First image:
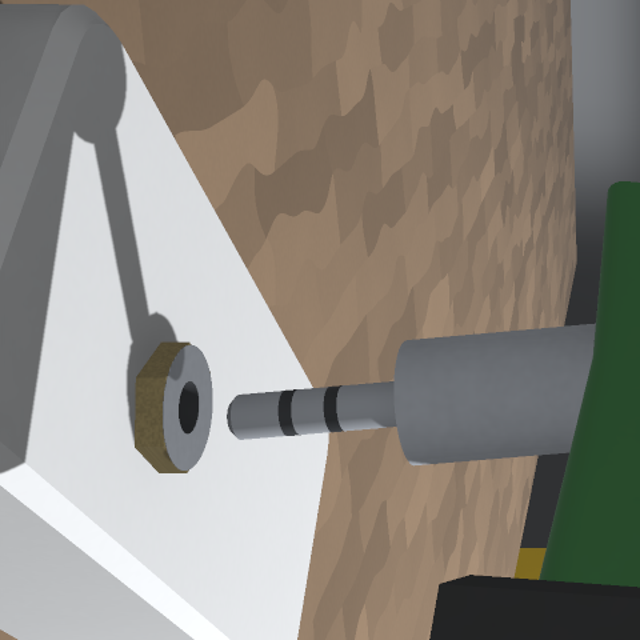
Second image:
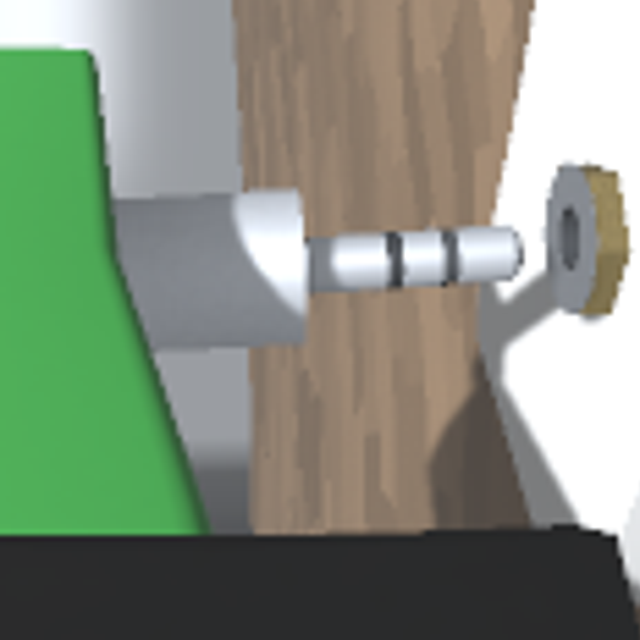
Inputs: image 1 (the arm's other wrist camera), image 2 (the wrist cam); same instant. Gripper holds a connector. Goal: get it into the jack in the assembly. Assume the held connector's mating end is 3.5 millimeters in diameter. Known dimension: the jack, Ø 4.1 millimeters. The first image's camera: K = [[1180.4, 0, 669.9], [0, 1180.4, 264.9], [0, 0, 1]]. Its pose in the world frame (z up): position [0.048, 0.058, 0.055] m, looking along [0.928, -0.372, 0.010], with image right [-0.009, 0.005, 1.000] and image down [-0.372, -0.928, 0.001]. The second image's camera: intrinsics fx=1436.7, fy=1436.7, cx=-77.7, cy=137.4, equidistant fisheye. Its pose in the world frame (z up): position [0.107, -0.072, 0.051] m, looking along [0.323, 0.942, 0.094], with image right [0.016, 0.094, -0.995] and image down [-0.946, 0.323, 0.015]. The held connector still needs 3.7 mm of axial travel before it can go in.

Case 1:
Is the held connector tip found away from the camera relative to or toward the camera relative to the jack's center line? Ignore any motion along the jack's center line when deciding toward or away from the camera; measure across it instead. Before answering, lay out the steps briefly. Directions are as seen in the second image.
The second image: tip at (519, 252), jack at (570, 238)
The first image: tip at (233, 417), jack at (188, 407)
Let g be the gap along the axis, d the offset away from the second image's camera, and s the offset downward in the second image
s ≈ 0.8 mm
In the second image it looks 3.3 mm out along the axis: 0.94 g + 0.35 d = 3.3
In the first image it looks 0.8 mm across the axis (down is positive): -0.97 d + 0.25 s = 0.8
Solving: g = 3.7 mm, d = -0.6 mm
Answer: Toward
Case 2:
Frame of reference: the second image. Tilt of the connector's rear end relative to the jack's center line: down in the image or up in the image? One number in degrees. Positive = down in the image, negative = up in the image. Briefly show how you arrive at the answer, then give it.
Tip at (519, 252)
20 mm back along its center line: (204, 271)
If it were straight, that would be at (205, 259)
The difference has a component of 12.3 px down in the image
At about 16.27 px/mm, that's 12.3 / 16.27 = 0.8 mm
Its rear end leans asin(0.8 / 20) = 2° that way, so its tip points up in the image
Answer: 2
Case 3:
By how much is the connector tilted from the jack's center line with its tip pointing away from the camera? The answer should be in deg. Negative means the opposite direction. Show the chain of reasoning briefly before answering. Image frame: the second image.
If it were straight, the connector would be seen about 72° from end-on
It's seen about 77° from end-on
Its rear end leans 77 - 72 = 5° away from the camera, so its tip points toward the camera
Answer: -5
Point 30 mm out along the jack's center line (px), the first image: (573, 407)
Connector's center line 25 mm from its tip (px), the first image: (553, 390)
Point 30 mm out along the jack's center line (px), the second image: (103, 249)
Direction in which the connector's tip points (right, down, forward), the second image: [0.98, -0.06, -0.19]
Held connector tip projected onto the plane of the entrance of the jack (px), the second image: (573, 250)
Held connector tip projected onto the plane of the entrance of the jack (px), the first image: (185, 417)
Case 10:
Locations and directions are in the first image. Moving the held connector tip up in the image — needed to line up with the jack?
Yes
